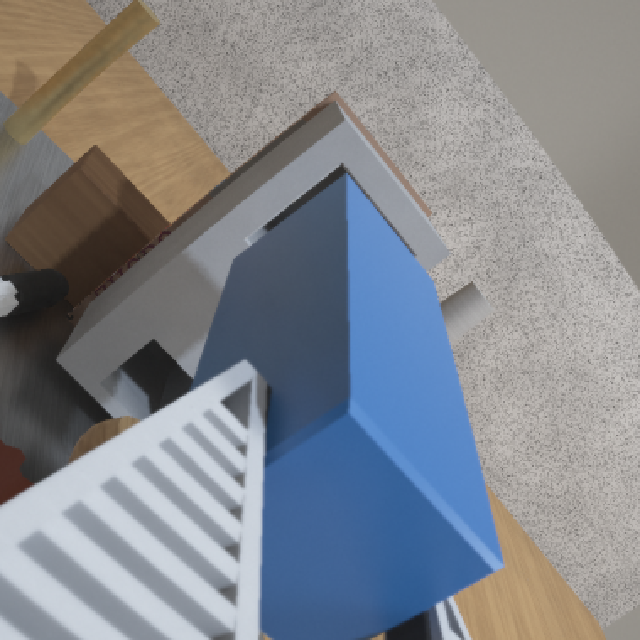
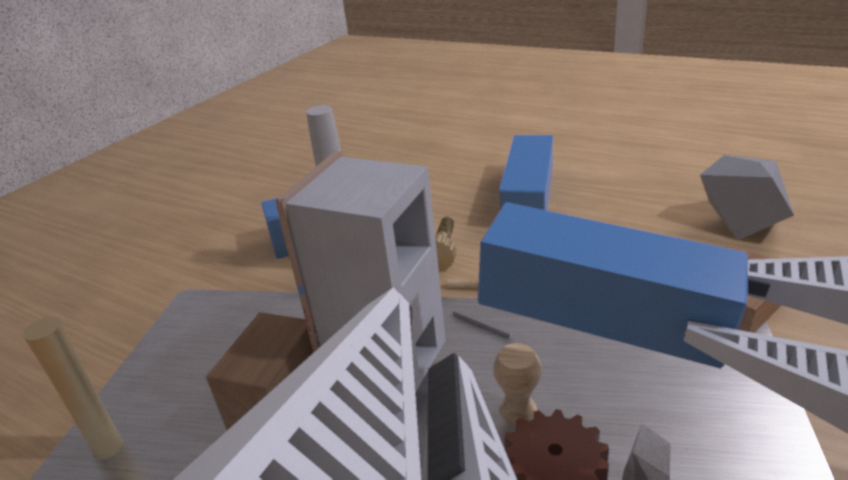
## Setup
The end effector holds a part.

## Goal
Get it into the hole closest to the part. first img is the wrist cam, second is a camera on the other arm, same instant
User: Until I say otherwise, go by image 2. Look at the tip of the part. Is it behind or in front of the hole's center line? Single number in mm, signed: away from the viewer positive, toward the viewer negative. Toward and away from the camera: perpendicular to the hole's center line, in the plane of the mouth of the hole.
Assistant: -7.9
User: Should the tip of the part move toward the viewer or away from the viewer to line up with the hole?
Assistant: Away
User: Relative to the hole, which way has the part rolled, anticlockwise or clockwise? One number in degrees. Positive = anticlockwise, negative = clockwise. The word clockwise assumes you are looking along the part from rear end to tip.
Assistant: 0
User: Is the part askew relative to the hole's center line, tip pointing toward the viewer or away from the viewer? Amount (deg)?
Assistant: 3° toward
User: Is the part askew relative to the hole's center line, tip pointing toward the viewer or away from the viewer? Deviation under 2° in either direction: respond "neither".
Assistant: Toward
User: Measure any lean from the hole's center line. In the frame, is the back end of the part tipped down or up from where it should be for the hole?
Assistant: down
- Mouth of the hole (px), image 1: (331, 247)
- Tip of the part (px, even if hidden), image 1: (334, 268)
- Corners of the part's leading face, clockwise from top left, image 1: (240, 257), (345, 177), (427, 279), (323, 351)
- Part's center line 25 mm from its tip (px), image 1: (333, 307)
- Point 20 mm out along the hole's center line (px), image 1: (335, 266)
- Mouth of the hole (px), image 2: (413, 236)
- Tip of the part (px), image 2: (490, 252)
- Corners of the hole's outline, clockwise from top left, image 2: (424, 189), (430, 247), (402, 285), (393, 224)
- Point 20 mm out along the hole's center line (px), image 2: (448, 242)
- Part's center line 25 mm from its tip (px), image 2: (540, 264)
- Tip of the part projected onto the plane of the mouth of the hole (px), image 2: (406, 238)
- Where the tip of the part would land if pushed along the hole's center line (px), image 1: (325, 223)
